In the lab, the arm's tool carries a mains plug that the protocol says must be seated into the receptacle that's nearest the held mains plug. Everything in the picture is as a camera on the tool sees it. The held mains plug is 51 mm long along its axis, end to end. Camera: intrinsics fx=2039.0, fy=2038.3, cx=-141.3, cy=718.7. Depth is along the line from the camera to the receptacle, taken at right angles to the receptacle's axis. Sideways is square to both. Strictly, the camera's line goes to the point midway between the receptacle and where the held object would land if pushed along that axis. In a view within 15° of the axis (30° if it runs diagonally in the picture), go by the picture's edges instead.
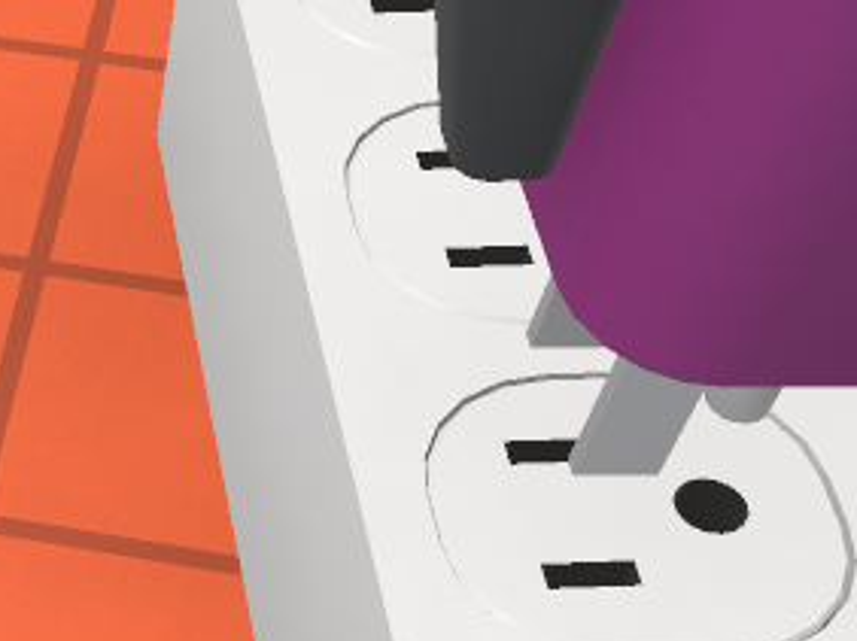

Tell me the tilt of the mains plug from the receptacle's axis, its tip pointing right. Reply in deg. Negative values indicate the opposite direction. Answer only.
-3

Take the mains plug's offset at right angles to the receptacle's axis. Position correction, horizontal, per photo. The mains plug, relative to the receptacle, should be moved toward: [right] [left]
Right

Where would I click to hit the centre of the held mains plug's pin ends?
(656, 405)

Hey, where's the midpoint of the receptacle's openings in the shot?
(636, 508)

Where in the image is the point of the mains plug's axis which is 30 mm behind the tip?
(832, 67)

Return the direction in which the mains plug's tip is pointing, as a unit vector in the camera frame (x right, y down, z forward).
[-0.04, 0.57, 0.82]

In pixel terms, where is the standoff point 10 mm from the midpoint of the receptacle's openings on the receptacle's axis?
(677, 420)

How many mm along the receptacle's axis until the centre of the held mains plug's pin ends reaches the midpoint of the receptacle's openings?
11 mm

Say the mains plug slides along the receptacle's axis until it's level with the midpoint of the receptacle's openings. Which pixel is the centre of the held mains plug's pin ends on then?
(612, 505)
